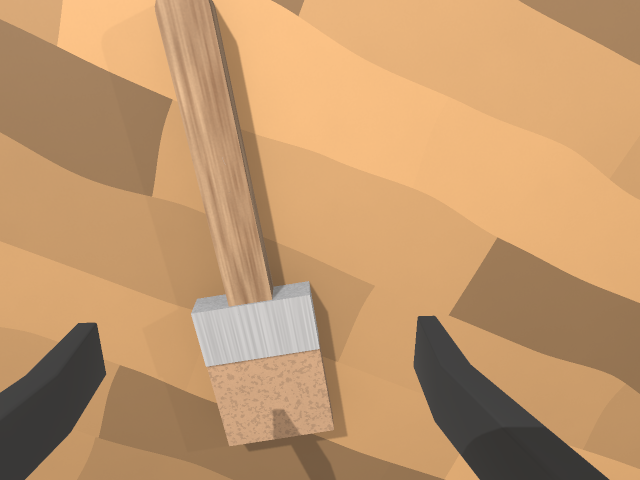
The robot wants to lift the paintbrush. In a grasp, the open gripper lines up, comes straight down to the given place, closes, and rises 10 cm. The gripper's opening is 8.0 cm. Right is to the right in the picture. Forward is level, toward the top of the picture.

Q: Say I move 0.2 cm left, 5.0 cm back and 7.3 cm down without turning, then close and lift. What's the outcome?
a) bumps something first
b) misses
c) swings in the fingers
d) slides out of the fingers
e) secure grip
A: e
